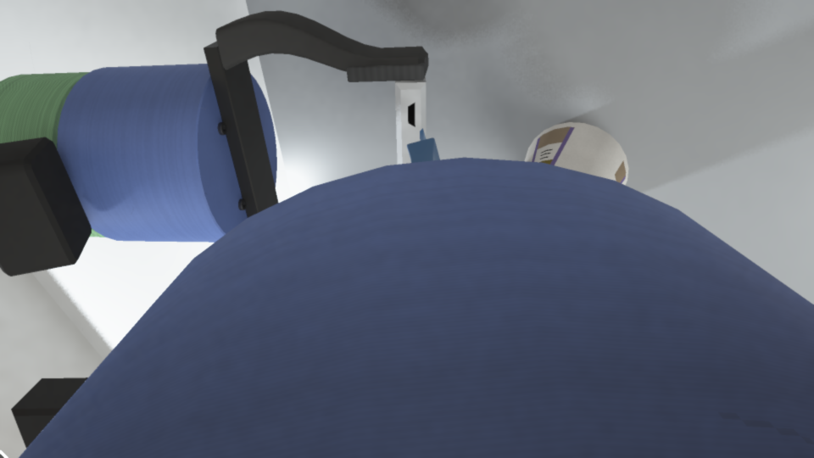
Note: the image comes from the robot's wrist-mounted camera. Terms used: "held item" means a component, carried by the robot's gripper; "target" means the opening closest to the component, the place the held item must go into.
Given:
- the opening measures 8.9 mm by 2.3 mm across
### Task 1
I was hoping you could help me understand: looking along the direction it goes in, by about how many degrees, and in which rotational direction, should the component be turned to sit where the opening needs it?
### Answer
15° clockwise
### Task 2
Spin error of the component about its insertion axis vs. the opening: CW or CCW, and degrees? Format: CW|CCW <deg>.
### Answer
CCW 15
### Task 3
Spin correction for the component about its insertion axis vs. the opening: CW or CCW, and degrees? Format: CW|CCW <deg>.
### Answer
CW 15
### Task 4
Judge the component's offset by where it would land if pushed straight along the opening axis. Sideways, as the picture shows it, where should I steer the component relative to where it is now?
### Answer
Further left
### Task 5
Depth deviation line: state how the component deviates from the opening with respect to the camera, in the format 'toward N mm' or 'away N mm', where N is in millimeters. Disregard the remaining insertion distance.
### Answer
away 3 mm
